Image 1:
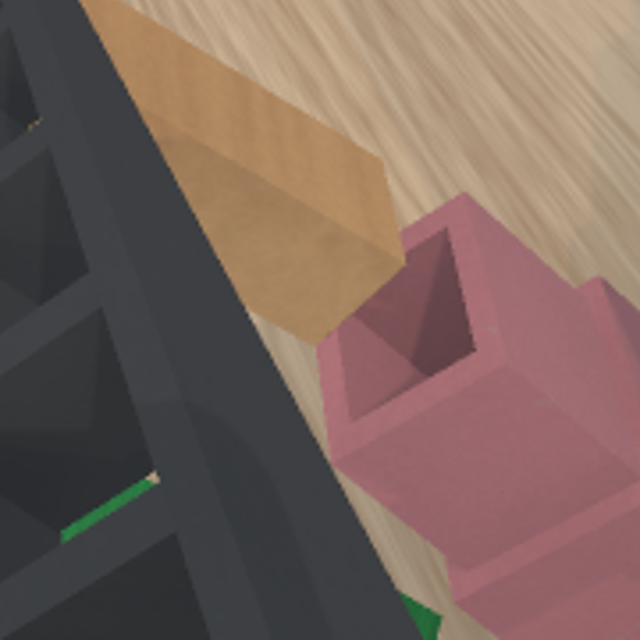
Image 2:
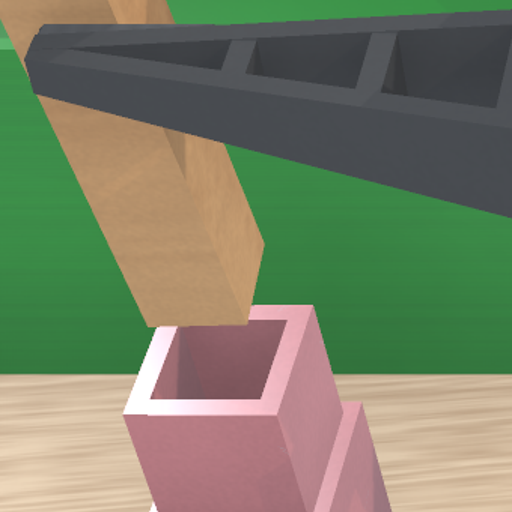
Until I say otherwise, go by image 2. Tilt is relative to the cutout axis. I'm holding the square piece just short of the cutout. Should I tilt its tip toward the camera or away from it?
Toward the camera.
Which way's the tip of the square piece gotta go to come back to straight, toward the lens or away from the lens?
Toward
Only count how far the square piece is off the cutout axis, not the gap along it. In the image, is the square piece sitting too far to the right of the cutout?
Yes
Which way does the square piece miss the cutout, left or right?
right
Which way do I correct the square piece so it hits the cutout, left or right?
left
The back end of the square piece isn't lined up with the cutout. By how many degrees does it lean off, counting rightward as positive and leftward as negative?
-4°
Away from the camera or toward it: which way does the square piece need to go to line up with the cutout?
toward
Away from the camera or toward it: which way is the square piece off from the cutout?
away
